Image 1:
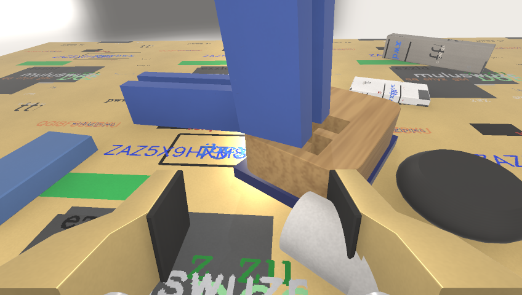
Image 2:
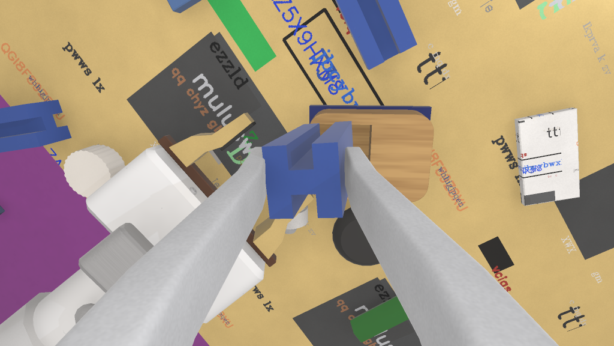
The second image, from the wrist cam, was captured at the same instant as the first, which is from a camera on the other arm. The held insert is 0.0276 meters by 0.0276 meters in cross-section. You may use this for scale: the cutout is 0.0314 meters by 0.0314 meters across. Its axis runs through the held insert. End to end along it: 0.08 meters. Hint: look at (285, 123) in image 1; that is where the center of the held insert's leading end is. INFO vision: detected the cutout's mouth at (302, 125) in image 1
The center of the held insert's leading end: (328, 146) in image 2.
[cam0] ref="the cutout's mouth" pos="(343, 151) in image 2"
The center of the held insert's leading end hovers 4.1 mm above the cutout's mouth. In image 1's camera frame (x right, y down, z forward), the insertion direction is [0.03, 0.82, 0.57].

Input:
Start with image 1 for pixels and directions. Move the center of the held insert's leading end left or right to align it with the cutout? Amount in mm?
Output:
7.2 mm right
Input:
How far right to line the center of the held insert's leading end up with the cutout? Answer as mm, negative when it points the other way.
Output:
7.2
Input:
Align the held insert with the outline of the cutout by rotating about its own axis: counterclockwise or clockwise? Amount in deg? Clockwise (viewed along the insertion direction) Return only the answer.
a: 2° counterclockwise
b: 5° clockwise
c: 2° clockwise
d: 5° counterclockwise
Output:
b
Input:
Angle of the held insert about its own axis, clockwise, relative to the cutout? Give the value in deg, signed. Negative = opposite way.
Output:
-5
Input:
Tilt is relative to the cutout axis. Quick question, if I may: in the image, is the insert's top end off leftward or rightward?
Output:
It is off 5° leftward.
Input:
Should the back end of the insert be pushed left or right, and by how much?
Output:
Right, 5°
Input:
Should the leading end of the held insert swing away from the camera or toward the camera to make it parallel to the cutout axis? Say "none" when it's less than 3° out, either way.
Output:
none
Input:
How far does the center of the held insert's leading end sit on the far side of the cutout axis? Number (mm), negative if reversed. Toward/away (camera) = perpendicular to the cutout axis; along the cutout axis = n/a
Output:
-5.4
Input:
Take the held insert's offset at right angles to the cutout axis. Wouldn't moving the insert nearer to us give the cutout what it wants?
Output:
No
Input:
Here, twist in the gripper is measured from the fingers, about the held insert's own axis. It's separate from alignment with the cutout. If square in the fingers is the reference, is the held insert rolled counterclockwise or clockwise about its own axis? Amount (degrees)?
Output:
5° counterclockwise
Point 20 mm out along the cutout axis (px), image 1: (306, 82)
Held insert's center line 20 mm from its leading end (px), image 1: (282, 76)
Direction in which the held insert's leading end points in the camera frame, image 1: [0.12, 0.81, 0.57]
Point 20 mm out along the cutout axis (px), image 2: (342, 160)
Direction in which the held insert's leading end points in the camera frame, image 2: [0.18, -0.23, 0.96]
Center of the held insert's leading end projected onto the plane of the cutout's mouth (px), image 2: (329, 144)
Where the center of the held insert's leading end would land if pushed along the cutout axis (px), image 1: (285, 131)
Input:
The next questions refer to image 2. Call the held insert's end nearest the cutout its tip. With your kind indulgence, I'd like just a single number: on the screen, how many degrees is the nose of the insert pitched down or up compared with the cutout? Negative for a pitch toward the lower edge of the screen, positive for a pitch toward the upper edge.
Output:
-4°
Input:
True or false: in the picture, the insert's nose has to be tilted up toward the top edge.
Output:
True
